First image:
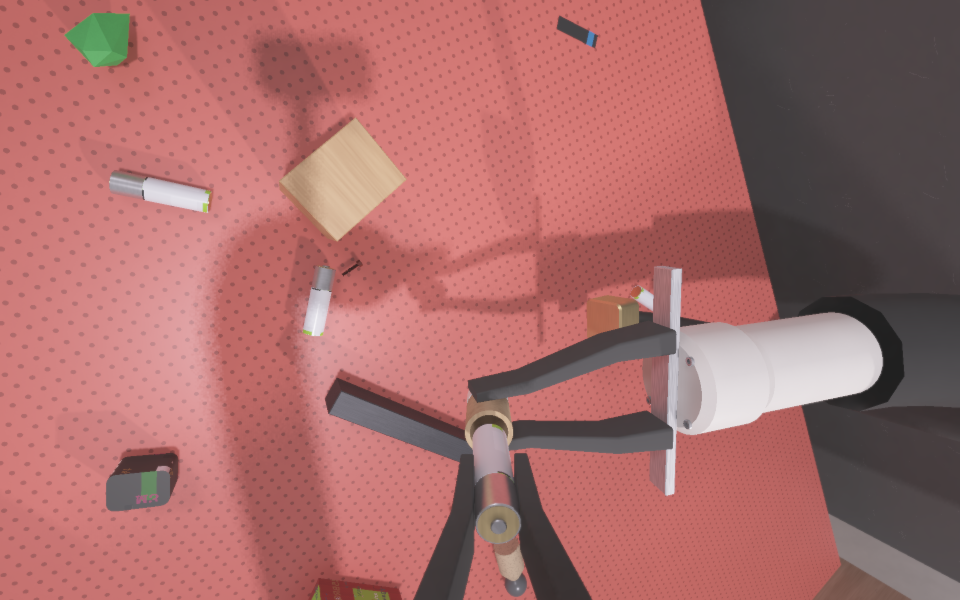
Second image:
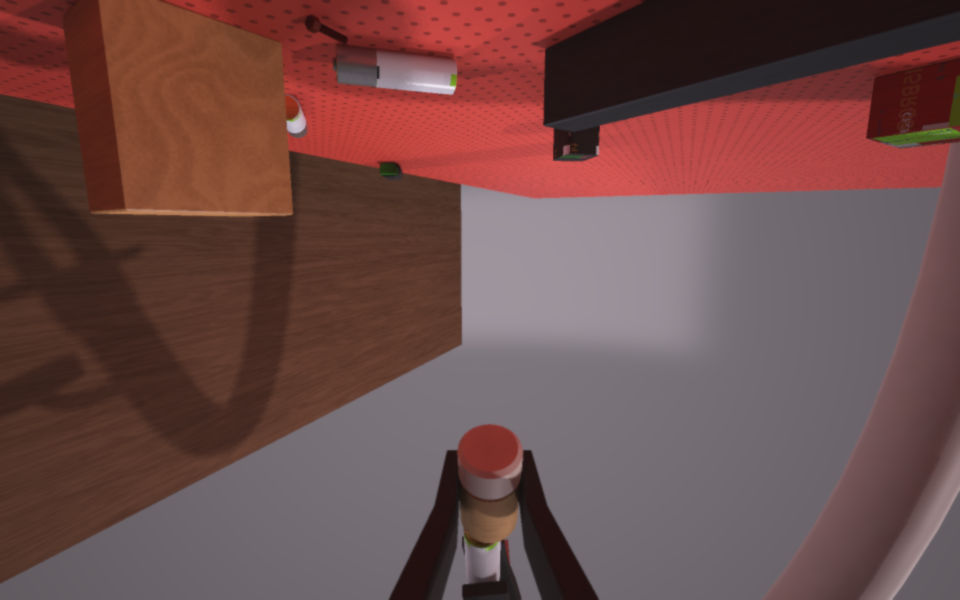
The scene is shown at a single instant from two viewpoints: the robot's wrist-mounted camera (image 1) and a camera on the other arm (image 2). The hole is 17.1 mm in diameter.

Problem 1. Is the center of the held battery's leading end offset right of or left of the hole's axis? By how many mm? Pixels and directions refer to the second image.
left, 3 mm

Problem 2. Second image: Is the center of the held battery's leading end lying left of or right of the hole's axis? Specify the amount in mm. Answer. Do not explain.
left, 3 mm

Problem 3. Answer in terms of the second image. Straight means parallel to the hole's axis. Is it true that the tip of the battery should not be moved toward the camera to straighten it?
No

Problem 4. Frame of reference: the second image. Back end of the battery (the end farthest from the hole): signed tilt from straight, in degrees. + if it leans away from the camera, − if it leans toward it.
-2°
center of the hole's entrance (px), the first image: (489, 432)
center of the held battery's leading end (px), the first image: (489, 439)
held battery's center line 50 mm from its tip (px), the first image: (498, 524)
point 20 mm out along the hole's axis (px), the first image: (490, 457)
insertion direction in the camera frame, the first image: [0.00, -0.20, 0.98]
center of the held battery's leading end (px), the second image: (482, 529)
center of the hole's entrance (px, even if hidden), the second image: (488, 514)
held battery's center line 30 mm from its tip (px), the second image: (482, 569)
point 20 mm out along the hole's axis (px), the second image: (488, 542)
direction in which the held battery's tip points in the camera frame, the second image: [-0.01, -0.85, -0.52]
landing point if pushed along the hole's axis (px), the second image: (482, 514)
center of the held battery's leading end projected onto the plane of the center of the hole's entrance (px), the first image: (489, 427)
